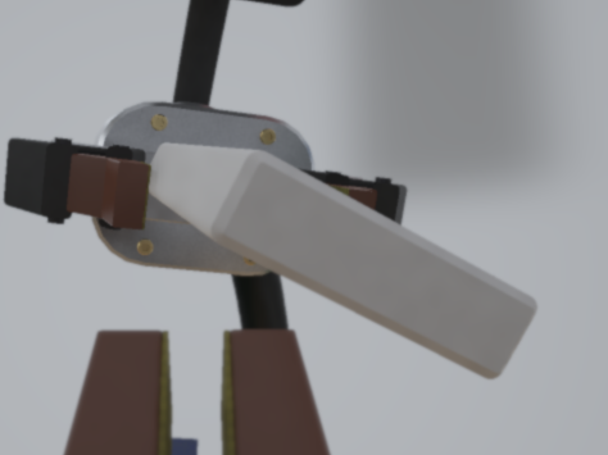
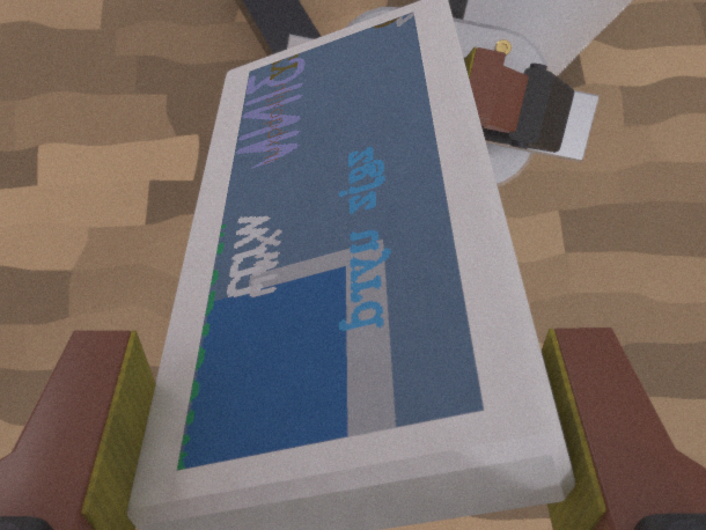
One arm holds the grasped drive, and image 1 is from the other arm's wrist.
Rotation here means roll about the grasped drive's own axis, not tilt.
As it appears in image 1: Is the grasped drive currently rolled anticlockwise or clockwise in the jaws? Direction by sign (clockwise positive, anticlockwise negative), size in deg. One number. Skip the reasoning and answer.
20
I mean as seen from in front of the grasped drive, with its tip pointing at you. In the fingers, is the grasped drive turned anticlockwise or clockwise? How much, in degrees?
20° clockwise
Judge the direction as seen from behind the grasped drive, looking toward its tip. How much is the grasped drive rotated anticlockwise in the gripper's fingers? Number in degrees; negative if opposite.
20
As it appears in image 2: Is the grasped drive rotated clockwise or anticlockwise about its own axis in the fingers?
anticlockwise
